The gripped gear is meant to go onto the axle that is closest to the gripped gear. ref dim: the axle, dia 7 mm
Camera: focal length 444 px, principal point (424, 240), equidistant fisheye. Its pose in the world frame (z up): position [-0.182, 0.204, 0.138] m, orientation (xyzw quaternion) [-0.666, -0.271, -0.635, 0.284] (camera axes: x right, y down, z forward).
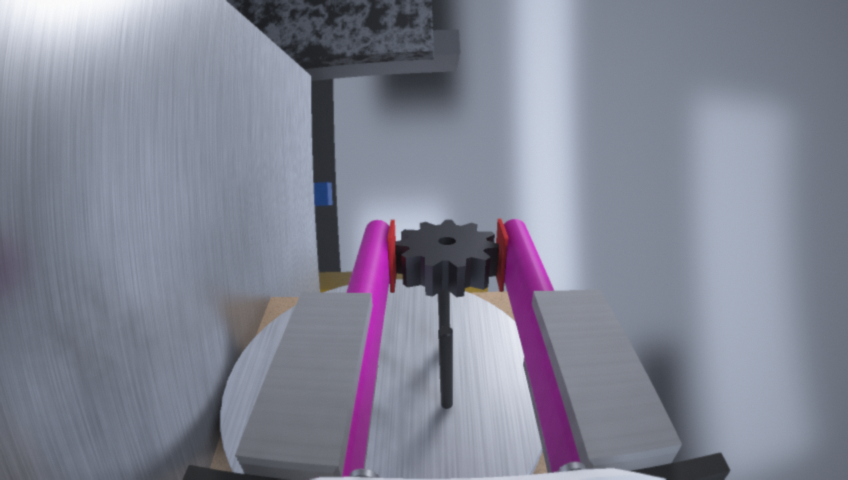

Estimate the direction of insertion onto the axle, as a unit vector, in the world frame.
[0.99, -0.17, 0.00]
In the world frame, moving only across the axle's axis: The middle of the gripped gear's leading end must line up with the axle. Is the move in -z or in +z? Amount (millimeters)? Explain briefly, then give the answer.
Move right ≈ -1.1 mm, along [0.00, -0.02, 1.00]
Move away from the camera ≈ 0.5 mm, along [0.17, 0.99, 0.02]
z: -1.1 × 1.0 + 0.5 × 0.02 = -1.1 mm
Answer: -z, 1.1 mm
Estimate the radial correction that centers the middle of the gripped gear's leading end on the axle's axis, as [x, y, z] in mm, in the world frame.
[0.1, 0.5, -1.1]
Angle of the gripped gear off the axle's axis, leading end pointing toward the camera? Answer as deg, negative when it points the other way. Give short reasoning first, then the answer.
If it were straight, the gripped gear would be seen about 52° from end-on
It's seen about 60° from end-on
Its back end leans 60 - 52 = 8° away from the camera, so its leading end points toward the camera
Answer: 8
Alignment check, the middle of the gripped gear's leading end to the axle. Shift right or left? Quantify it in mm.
Left, 1.1 mm
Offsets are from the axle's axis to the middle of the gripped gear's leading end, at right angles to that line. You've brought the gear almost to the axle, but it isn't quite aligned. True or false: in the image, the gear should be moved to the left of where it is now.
True
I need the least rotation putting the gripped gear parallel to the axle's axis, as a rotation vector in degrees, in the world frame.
[0, -2, 8]
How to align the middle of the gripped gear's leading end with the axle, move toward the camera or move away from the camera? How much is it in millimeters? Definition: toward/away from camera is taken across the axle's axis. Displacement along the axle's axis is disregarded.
Away, 0.5 mm
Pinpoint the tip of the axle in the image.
(445, 330)
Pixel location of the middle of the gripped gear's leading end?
(446, 269)
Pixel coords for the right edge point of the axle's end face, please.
(451, 329)
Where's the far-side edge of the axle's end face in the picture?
(445, 325)
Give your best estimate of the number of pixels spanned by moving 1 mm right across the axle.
2.2
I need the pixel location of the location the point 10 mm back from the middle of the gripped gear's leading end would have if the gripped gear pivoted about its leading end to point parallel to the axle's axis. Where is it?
(446, 249)
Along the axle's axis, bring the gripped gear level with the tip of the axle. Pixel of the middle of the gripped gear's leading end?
(447, 330)
